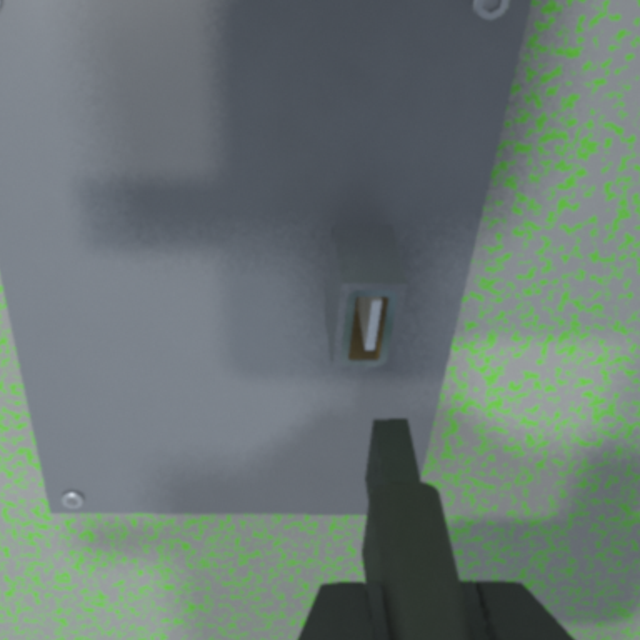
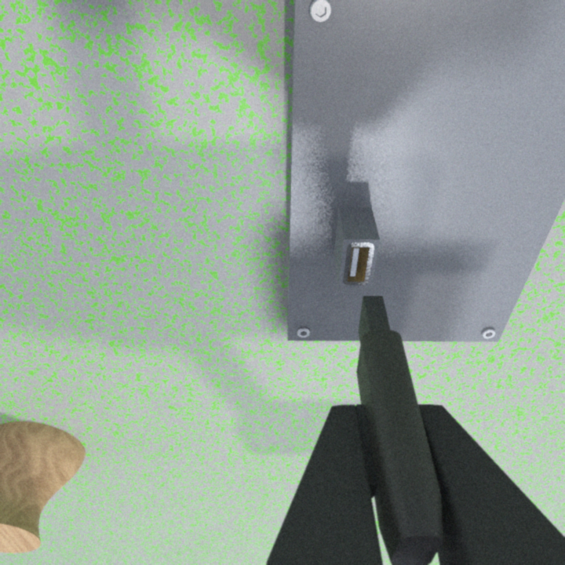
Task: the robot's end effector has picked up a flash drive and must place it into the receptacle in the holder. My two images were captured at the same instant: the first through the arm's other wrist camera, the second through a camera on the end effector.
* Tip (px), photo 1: (385, 449)
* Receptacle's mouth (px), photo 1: (367, 329)
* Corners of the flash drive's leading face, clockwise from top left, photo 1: (372, 417), (408, 417), (397, 478), (364, 479)
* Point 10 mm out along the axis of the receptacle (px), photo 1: (376, 374)
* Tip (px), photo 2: (369, 313)
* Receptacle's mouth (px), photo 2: (358, 264)
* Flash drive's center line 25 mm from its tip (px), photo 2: (387, 406)
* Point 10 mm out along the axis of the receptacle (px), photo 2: (362, 289)
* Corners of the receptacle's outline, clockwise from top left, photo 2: (351, 246), (370, 246), (364, 281), (347, 281)
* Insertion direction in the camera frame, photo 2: [0.00, -0.66, 0.75]
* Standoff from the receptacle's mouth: 21.5 mm
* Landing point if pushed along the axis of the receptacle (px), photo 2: (358, 256)
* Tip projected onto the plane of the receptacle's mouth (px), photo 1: (366, 344)
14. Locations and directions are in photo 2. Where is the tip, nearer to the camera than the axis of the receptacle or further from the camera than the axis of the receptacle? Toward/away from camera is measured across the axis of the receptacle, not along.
Nearer
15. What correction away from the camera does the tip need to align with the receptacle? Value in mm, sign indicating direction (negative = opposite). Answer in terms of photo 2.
2.8
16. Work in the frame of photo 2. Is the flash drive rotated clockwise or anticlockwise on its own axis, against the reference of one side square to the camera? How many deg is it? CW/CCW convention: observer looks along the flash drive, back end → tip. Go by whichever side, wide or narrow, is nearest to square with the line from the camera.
14° clockwise
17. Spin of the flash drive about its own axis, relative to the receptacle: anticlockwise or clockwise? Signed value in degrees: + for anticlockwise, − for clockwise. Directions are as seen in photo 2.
1
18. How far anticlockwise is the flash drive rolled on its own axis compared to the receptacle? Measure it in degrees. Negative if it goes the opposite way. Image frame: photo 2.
1
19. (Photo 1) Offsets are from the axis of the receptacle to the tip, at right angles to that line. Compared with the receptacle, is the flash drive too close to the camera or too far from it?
Too far
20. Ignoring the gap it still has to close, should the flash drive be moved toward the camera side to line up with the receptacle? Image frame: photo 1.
Yes
